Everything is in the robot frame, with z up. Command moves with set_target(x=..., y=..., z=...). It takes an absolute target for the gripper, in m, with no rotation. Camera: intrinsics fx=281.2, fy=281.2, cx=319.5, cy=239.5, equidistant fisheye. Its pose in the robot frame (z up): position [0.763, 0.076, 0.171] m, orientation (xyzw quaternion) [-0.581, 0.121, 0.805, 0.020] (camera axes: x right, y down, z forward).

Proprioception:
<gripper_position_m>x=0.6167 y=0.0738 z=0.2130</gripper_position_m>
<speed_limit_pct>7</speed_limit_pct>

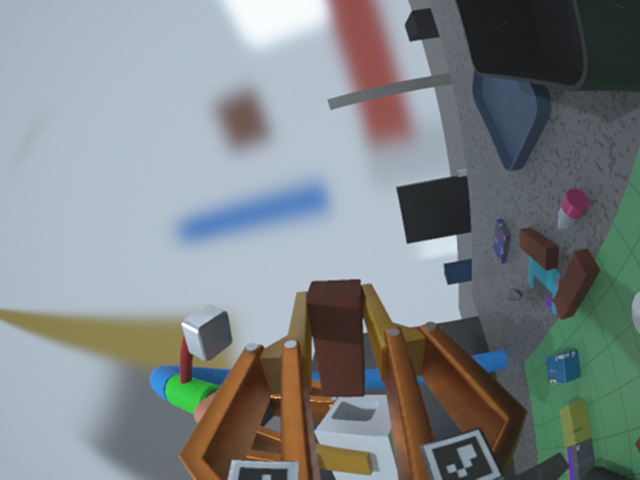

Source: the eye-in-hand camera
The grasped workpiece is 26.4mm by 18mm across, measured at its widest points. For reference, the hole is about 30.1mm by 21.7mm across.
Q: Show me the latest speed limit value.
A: 7%

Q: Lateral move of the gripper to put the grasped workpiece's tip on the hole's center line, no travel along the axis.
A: set_target(x=0.6104, y=0.0757, z=0.2135)
